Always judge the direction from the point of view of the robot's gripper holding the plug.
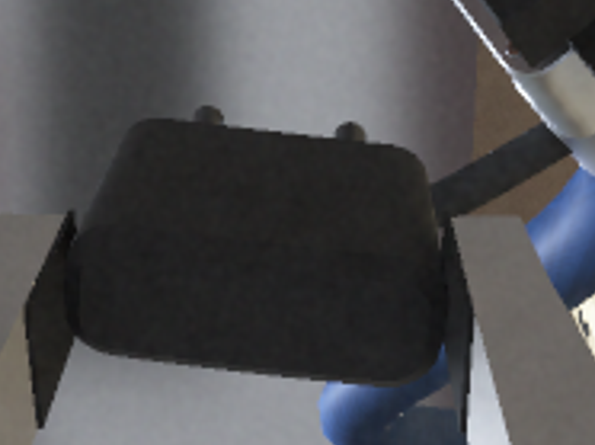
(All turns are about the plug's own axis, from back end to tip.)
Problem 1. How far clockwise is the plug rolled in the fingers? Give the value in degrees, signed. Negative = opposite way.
+7
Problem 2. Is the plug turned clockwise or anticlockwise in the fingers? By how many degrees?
7° clockwise
